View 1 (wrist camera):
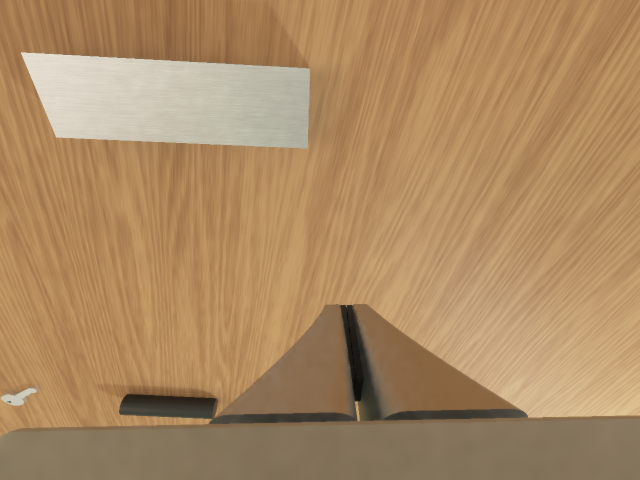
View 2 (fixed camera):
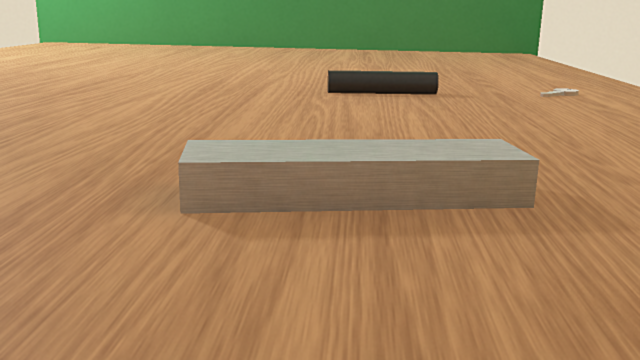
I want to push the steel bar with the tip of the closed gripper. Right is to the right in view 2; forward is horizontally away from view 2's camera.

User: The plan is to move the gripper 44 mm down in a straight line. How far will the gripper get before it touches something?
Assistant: All the way
